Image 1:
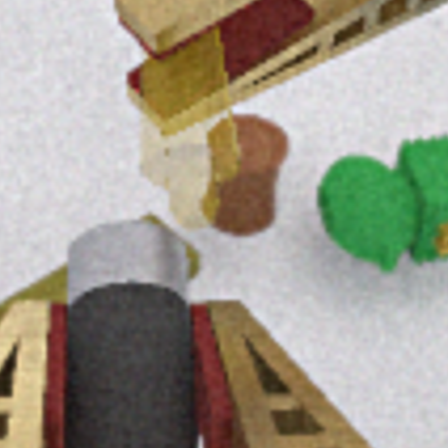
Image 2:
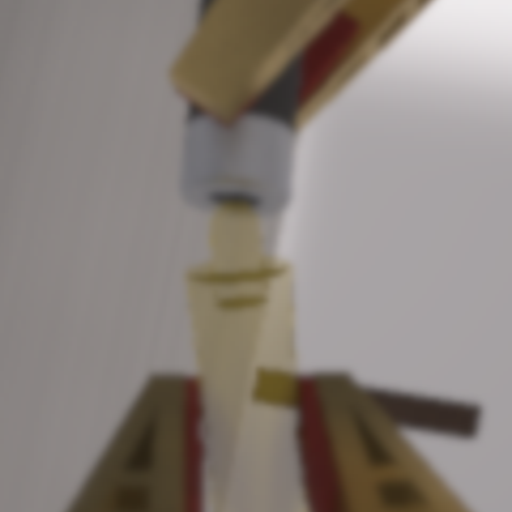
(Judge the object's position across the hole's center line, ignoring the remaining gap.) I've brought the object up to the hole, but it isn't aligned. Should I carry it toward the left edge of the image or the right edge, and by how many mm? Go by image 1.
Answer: The left edge, 6.6 mm
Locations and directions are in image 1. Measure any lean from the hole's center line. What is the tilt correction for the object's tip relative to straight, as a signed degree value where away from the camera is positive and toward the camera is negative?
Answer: -10°
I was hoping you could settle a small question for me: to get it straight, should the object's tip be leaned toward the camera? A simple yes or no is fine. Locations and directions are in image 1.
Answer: Yes
